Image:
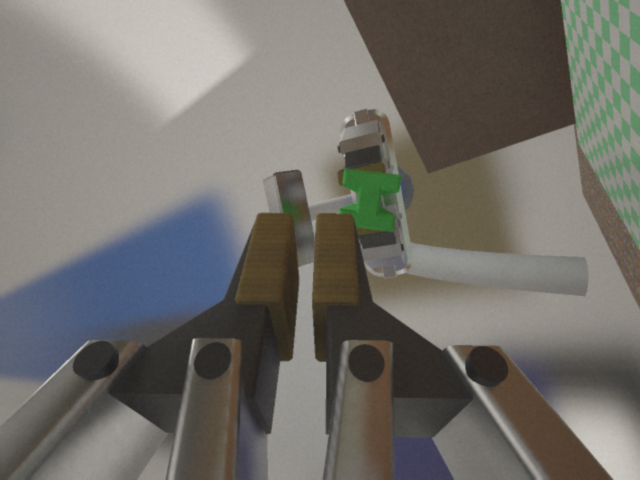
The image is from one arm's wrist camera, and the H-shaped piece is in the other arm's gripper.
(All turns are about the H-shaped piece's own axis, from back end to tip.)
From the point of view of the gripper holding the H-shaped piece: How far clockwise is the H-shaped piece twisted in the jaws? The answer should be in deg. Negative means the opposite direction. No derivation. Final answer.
-18
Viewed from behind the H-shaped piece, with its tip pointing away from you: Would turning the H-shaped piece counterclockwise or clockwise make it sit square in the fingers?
Clockwise
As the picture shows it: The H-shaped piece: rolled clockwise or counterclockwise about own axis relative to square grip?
Clockwise
